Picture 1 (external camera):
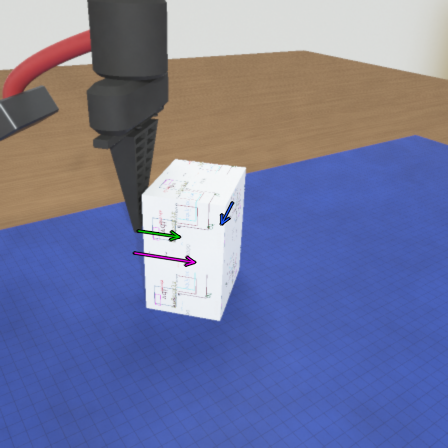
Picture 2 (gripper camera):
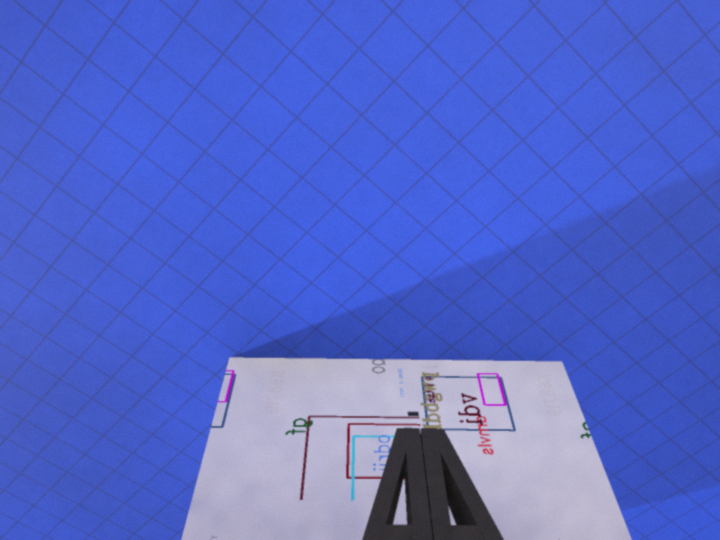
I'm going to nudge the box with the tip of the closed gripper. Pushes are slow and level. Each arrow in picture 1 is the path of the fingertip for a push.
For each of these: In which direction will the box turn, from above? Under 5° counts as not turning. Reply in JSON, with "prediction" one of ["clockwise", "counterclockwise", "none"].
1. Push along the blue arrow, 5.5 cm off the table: {"prediction": "clockwise"}
